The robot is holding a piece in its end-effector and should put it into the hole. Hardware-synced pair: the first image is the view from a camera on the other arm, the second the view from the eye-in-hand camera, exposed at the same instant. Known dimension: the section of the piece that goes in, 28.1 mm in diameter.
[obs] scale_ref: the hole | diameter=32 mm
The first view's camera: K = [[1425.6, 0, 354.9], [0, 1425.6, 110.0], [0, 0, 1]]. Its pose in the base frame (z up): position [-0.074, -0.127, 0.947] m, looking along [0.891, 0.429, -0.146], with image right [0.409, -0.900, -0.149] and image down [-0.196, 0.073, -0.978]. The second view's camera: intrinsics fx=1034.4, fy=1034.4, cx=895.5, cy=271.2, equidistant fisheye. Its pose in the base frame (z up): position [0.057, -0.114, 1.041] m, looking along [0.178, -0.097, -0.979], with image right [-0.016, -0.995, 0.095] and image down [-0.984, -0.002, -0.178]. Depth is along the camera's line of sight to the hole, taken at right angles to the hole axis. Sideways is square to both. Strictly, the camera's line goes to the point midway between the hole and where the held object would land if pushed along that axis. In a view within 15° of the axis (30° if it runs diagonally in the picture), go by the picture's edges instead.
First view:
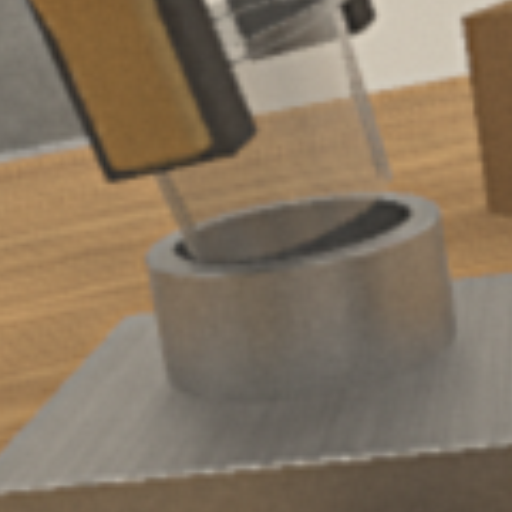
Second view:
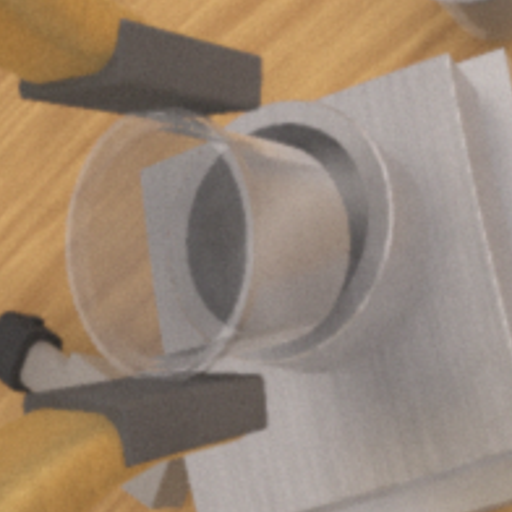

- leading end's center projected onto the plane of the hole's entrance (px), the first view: x=294, y=234
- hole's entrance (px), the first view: x=292, y=229
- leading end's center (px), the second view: x=270, y=243
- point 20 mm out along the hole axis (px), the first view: x=269, y=81
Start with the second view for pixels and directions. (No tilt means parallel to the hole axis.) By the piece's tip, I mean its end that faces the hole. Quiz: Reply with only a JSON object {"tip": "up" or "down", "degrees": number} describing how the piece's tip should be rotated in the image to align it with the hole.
{"tip": "down", "degrees": 14}
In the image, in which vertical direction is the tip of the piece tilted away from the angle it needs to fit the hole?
Up
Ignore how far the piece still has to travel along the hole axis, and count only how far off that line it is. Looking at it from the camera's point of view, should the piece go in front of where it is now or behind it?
behind
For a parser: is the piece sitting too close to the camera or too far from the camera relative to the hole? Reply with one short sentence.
It is too close to the camera.
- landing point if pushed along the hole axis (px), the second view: x=281, y=248
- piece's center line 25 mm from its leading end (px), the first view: x=219, y=32
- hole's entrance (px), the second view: x=272, y=227
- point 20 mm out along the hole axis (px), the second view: x=204, y=194
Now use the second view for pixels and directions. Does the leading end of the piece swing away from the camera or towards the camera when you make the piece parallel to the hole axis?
away
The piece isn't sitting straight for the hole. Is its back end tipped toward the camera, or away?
Away
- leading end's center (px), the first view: x=290, y=208
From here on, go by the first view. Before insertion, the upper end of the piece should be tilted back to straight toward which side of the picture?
Right
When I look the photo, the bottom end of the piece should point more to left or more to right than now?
left
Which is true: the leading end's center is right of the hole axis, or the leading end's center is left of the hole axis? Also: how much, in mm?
0 mm
